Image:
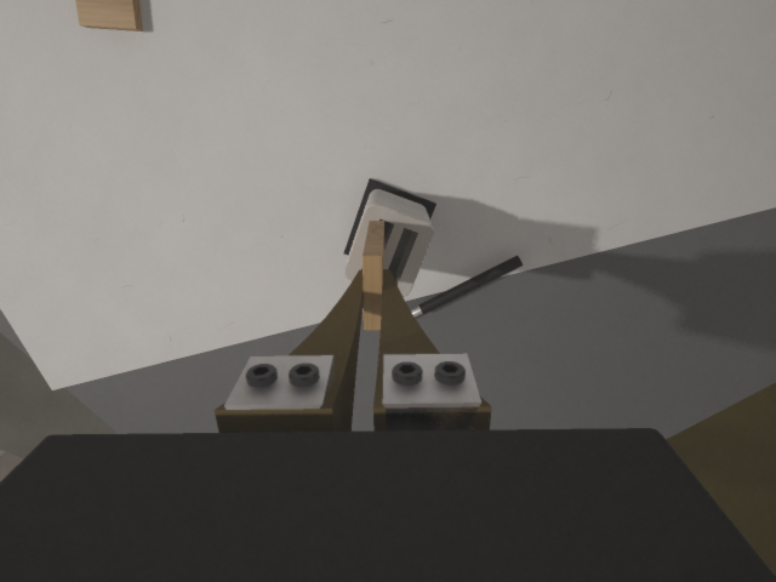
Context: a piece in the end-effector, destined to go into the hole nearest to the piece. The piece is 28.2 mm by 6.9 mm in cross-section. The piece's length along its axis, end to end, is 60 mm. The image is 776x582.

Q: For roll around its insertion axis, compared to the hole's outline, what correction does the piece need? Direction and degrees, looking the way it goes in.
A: Clockwise 20°
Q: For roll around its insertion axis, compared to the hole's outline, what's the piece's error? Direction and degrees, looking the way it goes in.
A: Counterclockwise 20°
